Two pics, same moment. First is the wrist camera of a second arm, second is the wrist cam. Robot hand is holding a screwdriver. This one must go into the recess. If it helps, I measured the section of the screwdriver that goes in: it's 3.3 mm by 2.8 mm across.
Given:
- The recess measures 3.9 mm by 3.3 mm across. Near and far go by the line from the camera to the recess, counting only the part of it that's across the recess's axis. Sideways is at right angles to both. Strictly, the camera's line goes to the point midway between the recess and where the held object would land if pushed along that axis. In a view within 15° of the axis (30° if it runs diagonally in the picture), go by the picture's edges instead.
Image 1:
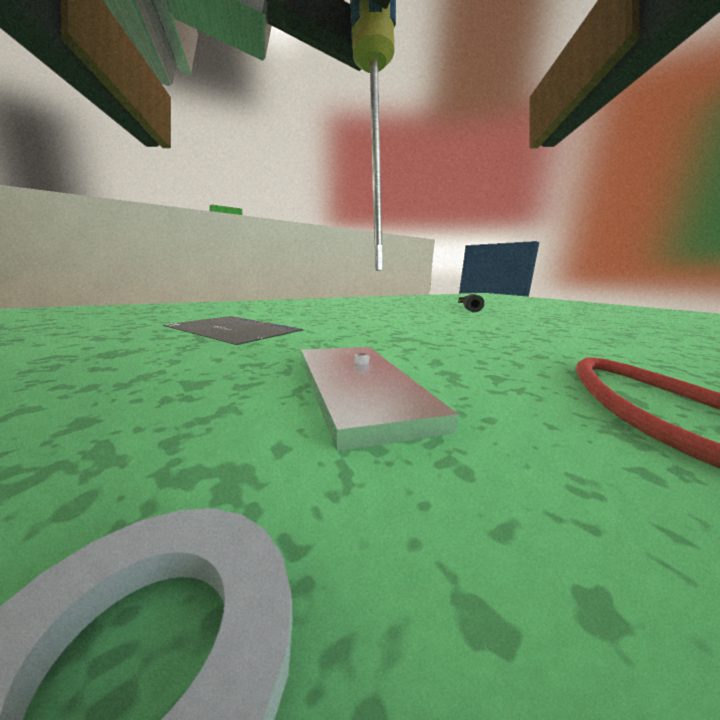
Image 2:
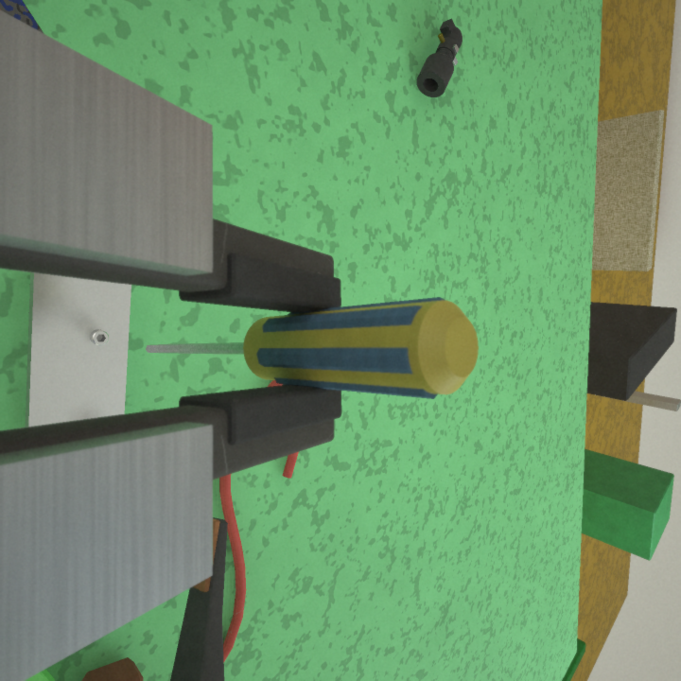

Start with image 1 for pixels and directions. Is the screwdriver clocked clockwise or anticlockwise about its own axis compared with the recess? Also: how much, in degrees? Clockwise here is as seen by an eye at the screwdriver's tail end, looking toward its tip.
Hard to tell from this view: probably between 2° clockwise and 28° anticlockwise. A closer look or another angle would help.

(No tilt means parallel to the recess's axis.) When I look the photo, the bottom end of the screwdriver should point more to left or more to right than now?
left

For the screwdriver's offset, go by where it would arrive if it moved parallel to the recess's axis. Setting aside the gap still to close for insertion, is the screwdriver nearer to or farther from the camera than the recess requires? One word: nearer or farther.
farther

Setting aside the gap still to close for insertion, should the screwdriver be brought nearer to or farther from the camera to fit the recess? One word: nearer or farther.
nearer

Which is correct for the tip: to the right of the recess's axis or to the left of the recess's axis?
Right

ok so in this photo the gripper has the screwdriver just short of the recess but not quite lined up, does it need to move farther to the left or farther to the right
farther to the left

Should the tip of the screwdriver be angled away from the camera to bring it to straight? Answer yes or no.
yes

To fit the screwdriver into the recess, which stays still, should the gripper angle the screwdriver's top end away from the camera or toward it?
Angle the top end 8 degrees toward the camera.
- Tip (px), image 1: (378, 270)
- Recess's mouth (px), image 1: (362, 353)
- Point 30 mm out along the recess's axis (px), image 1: (365, 285)
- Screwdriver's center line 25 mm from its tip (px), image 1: (377, 207)
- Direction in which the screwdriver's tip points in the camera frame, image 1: [0.04, 0.99, 0.14]
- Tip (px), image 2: (149, 348)
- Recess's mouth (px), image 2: (101, 338)
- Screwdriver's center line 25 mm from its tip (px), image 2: (177, 348)
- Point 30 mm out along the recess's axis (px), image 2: (126, 348)
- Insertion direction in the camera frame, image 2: [-0.69, -0.13, 0.71]
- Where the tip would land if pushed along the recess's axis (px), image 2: (116, 336)
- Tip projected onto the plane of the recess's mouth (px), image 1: (374, 352)
